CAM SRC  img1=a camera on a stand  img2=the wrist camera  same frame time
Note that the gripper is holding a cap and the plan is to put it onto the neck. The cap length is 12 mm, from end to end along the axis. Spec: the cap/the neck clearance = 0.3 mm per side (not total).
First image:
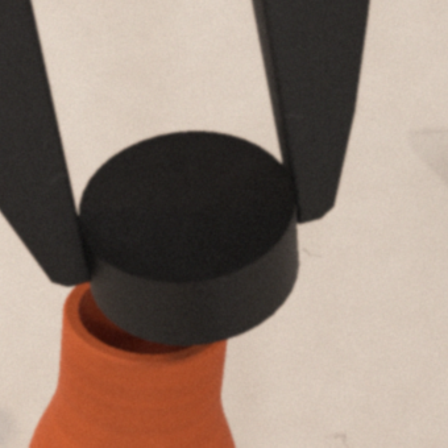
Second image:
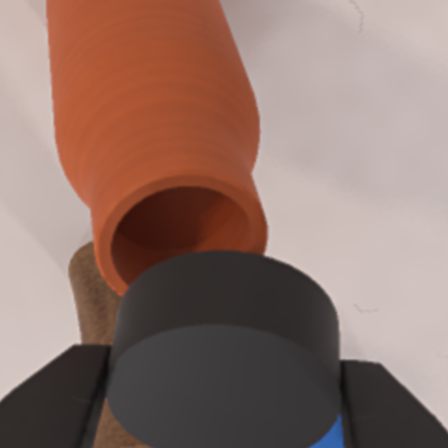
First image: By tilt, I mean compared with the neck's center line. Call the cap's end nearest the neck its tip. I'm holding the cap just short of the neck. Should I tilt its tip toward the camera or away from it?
Toward the camera.
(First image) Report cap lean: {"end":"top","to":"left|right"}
{"end":"top","to":"left"}
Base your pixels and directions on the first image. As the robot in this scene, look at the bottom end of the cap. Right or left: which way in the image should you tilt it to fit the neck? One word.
left
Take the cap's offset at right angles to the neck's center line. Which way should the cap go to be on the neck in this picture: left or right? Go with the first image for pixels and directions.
left
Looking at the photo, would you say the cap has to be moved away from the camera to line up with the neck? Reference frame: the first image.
Yes
